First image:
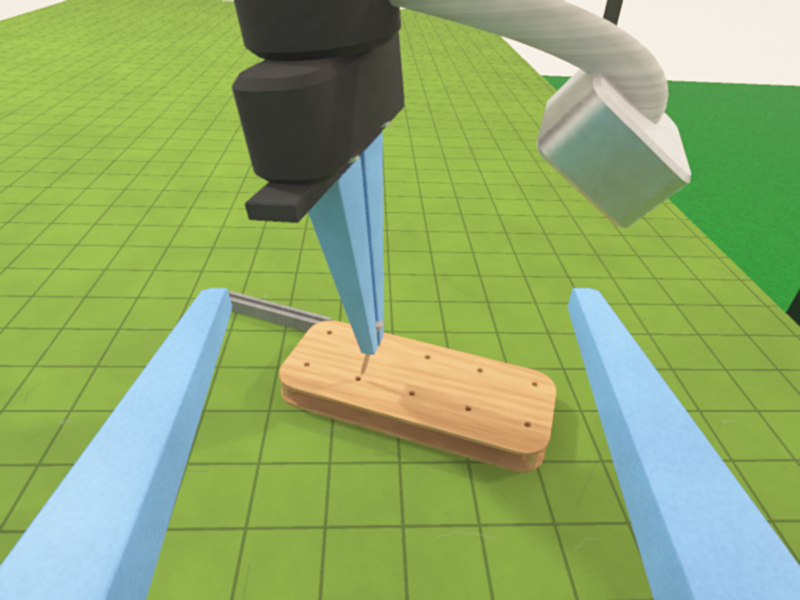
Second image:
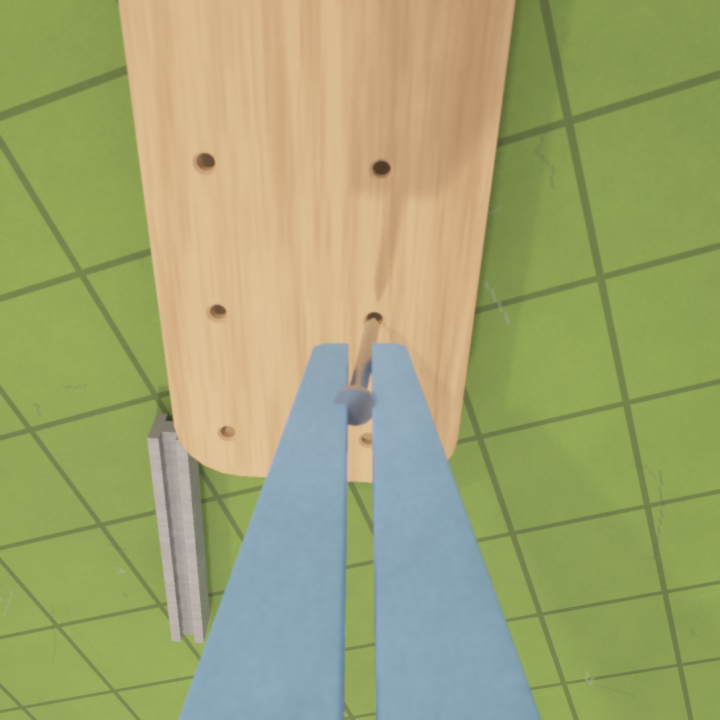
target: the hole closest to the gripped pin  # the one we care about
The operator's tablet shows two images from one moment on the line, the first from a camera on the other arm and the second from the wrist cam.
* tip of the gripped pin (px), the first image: [361, 375]
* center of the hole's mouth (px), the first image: [358, 378]
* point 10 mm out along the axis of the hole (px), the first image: [358, 362]
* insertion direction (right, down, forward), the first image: [-0.05, 0.81, 0.58]
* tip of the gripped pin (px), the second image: [374, 318]
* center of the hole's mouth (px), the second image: [374, 320]
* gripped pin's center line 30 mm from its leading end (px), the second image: [356, 398]
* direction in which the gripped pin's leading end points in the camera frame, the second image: [0.10, -0.40, 0.91]
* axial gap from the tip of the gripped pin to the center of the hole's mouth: 2.2 mm
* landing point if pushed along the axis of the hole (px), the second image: [374, 311]
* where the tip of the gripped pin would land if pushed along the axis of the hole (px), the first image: [361, 378]
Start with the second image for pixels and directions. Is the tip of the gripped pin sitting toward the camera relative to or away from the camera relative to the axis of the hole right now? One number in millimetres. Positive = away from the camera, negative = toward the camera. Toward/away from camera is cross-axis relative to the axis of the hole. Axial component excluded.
-1.8
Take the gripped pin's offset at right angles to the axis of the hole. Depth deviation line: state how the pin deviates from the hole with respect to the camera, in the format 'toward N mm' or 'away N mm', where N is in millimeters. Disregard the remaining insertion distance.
toward 1.8 mm
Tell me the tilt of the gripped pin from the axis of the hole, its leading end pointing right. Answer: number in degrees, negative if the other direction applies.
3.6
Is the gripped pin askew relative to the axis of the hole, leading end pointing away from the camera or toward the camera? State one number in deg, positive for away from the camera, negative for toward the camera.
11.2
